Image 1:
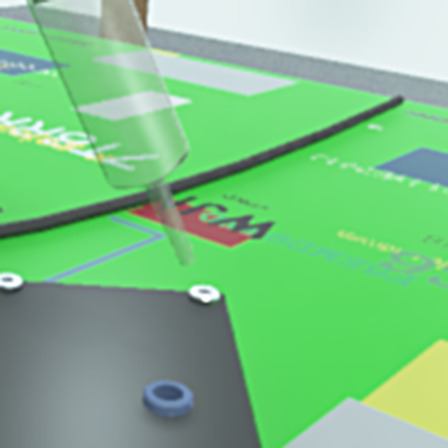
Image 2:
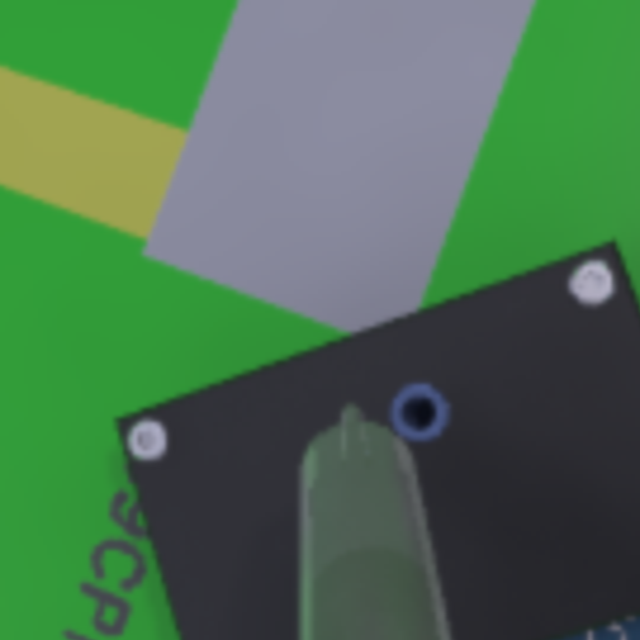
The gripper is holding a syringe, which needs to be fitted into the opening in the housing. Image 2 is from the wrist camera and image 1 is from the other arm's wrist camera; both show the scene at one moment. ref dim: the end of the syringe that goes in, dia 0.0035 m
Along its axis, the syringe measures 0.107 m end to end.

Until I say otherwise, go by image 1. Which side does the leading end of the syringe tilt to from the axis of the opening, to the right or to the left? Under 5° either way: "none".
right

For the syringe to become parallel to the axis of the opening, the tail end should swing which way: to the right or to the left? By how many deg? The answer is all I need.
26° right

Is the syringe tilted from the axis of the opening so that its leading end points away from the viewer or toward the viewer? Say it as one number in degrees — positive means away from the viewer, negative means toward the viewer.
8

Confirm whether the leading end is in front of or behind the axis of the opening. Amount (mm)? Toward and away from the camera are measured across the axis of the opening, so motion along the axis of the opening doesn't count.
6.0 mm behind

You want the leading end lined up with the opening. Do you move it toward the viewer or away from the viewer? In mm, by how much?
6.0 mm toward
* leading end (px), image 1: x=187, y=261
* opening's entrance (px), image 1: x=168, y=392
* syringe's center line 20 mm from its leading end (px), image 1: x=144, y=157
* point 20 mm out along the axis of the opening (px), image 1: x=180, y=289
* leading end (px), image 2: x=351, y=415
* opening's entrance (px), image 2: x=418, y=412
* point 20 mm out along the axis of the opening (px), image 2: x=398, y=411
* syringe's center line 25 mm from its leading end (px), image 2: x=360, y=497
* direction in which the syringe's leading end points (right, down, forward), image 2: [0.00, -0.30, 0.95]
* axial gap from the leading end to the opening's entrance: 22.6 mm
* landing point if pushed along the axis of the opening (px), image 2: x=380, y=416
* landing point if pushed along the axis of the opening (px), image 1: x=174, y=376

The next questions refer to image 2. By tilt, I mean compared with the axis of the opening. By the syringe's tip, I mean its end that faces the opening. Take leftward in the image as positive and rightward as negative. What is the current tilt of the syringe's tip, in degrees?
13°

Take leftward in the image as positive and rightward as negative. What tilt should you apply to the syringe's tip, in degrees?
-13°
